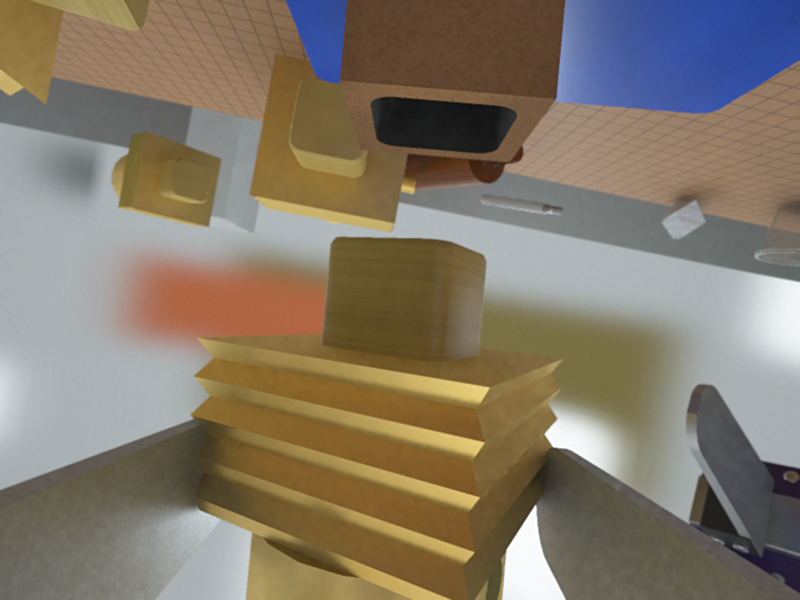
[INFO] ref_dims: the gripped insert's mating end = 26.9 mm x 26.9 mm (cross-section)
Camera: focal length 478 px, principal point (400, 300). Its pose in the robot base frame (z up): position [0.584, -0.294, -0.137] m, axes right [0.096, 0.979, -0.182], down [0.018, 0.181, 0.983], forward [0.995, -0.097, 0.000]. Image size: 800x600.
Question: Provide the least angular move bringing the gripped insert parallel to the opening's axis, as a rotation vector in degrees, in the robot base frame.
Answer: [0, 0, 0]

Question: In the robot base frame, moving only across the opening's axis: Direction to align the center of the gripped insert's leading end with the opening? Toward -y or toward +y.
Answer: +y

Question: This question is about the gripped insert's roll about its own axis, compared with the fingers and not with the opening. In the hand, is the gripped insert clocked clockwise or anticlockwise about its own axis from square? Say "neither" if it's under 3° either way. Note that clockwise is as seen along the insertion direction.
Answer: anticlockwise

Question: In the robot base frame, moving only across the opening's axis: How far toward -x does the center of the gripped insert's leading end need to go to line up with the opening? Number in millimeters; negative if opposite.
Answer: +3.4

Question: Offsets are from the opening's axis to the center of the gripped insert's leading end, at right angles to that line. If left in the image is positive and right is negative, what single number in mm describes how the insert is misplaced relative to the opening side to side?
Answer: +3.6 mm

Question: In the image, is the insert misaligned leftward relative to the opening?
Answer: Yes

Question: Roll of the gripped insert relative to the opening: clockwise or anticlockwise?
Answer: anticlockwise

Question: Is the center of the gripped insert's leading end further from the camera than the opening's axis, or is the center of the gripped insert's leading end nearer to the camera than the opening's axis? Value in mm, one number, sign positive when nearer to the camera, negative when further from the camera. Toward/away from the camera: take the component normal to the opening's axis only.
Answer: -3.6

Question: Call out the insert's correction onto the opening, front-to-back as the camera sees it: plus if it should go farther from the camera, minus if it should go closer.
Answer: -3.6 mm

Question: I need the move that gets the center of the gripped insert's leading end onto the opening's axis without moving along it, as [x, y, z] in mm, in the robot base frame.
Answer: [-3.4, 3.8, -0.3]
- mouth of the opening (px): (440, 128)
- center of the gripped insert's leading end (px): (411, 247)
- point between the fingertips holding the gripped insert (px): (387, 470)
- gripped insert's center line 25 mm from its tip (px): (401, 364)
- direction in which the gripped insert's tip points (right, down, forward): [0.09, -1.00, 0.00]
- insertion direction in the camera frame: [0.09, -1.00, 0.00]
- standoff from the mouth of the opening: 24.1 mm
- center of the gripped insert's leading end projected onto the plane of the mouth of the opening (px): (422, 133)
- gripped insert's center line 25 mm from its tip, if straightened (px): (401, 364)
